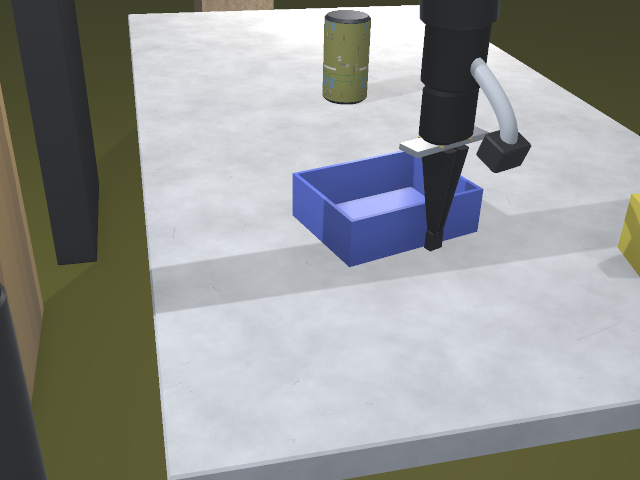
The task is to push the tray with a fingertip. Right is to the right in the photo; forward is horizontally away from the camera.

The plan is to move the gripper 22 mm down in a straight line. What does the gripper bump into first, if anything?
The table
